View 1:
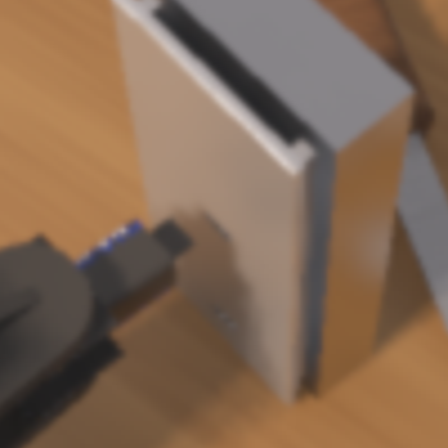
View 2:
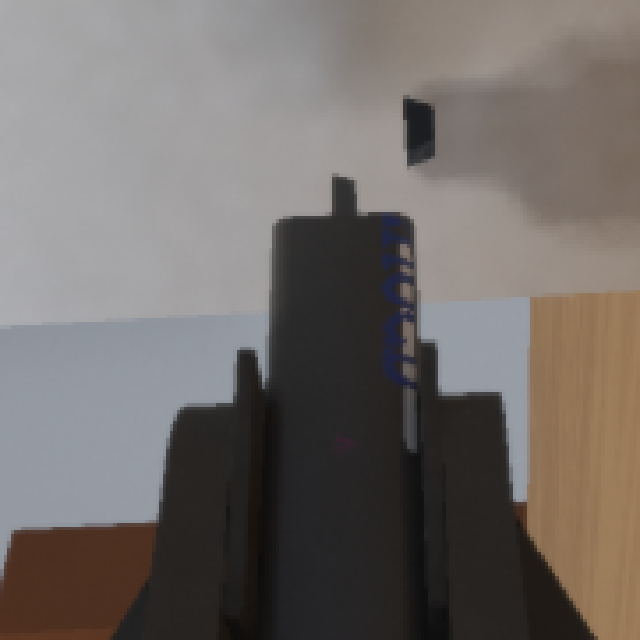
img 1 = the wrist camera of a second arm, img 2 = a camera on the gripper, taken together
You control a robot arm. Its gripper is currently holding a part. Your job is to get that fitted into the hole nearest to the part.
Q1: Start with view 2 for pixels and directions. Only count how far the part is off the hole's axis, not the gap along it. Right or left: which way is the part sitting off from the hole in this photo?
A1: left
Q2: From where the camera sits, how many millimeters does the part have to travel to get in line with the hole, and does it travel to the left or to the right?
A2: 6 mm, to the right
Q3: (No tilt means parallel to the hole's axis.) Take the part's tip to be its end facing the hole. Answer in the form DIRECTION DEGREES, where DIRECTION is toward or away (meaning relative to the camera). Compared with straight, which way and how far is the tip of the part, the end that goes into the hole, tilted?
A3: toward 1.9
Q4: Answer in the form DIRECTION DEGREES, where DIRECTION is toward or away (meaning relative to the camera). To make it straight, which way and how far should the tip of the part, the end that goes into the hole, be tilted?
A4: away 1.9
